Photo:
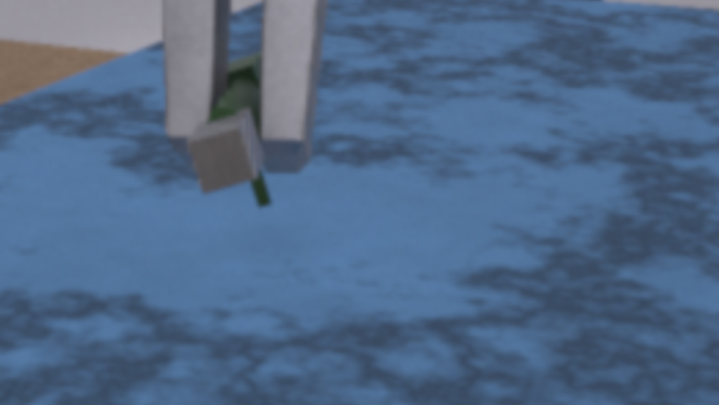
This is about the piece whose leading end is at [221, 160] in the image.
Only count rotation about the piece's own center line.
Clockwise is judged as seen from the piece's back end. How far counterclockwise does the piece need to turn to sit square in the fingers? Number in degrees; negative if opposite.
18
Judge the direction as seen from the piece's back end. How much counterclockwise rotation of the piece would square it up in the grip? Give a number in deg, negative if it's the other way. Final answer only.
18
